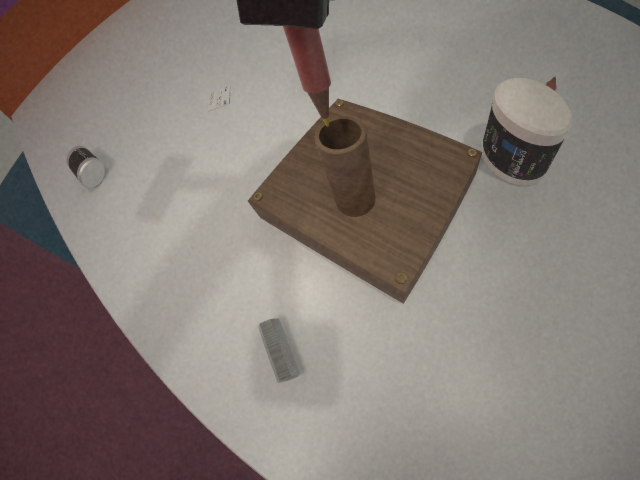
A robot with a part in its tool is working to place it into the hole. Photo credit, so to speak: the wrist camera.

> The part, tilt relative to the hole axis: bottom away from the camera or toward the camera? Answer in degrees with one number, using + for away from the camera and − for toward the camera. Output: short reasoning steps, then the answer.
If it were straight, the part would be seen about 47° from end-on
It's seen about 47° from end-on
Its tail end leans 47 - 47 = 0°
Final answer: 0
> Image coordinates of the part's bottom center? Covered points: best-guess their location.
[327, 125]
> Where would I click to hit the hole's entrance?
[339, 133]
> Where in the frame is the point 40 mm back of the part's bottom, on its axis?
[305, 45]
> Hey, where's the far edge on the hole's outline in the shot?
[336, 119]
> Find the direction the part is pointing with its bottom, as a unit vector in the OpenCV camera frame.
[0.20, 0.43, 0.88]
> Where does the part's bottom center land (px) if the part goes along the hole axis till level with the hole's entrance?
[330, 135]
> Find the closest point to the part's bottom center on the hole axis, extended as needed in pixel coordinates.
[337, 123]
